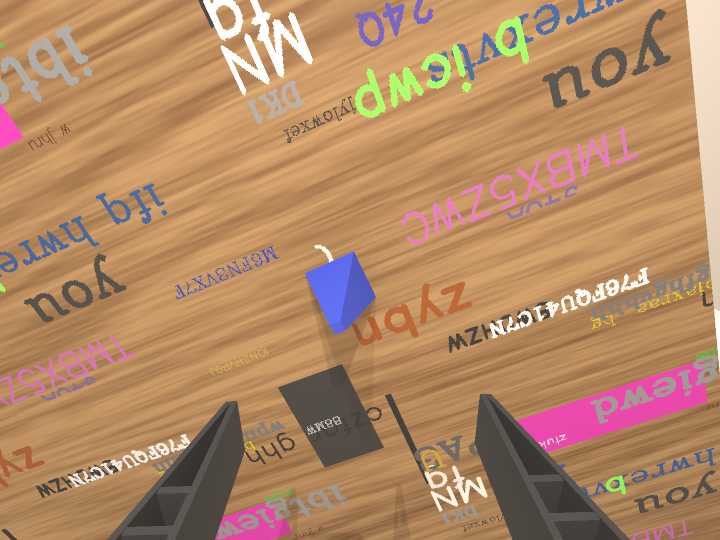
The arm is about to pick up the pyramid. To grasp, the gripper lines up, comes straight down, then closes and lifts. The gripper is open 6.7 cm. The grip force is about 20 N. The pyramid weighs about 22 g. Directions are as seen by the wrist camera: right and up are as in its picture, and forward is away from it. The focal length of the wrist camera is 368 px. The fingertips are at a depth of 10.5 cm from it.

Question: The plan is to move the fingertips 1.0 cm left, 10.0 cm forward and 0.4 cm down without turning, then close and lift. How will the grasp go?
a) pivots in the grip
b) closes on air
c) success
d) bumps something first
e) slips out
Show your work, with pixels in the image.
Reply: Open fingertips: (280, 356) and (401, 352)
Their height above the table: 3.5 cm
Way in: clear.
Between the pads: nothing. They close 0.9 cm to the side of it.
Answer: b
